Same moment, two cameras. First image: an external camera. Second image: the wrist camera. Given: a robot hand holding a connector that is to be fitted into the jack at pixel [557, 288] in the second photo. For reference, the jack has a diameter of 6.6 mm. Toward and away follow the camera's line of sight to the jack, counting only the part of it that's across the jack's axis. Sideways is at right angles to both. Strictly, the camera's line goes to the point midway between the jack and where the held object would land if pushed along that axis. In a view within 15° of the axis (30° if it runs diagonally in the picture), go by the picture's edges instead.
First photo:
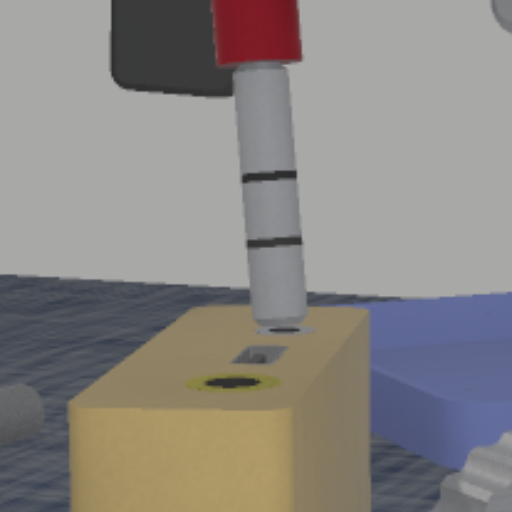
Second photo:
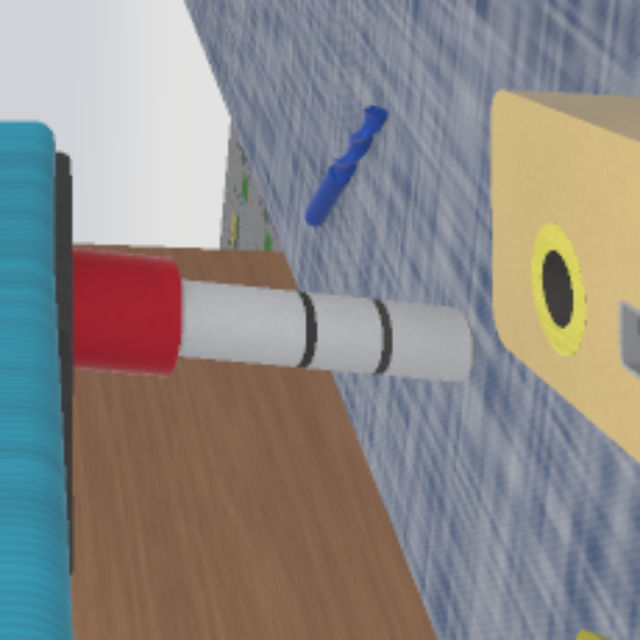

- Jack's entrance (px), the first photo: [232, 382]
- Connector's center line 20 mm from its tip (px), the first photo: [266, 150]
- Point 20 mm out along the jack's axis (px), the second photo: [350, 280]
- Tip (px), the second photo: [465, 345]
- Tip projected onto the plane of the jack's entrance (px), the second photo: [541, 347]
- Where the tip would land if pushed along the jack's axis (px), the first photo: [281, 389]

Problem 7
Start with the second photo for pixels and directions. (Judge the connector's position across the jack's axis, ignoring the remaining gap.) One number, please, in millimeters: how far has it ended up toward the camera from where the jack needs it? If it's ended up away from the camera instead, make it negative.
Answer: -5.5 mm
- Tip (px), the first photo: [281, 325]
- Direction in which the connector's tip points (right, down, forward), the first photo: [0.08, 1.00, 0.01]
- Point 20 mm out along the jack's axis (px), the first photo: [230, 212]

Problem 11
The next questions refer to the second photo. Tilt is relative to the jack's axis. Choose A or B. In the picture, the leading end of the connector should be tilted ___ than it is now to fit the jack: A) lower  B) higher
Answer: B

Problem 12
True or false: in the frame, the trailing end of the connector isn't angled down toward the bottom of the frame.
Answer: True
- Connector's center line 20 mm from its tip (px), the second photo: [268, 326]

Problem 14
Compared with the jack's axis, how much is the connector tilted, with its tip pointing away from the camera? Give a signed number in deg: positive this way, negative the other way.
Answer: 8

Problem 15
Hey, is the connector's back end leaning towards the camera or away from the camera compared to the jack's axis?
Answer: Towards

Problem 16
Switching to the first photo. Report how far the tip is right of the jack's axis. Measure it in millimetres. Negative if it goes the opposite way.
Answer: 5.6

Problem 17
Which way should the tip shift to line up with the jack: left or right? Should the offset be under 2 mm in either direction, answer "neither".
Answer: Left

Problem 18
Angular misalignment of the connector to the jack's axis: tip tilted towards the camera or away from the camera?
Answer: Towards

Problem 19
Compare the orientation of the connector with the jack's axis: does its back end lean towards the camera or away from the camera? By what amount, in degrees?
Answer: 7 degrees away
